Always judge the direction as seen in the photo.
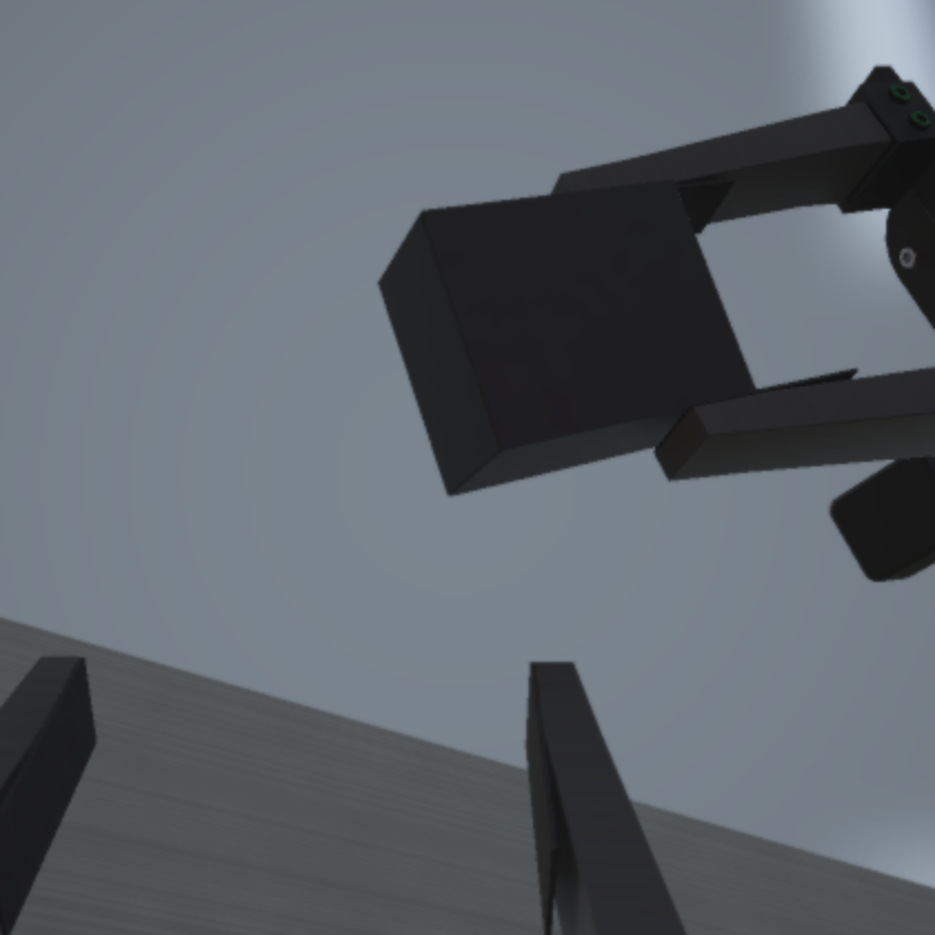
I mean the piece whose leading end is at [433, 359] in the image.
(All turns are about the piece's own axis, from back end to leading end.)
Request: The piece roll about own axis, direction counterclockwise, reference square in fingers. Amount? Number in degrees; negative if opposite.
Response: -13
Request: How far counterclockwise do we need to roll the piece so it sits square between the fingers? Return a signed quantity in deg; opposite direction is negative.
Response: 13
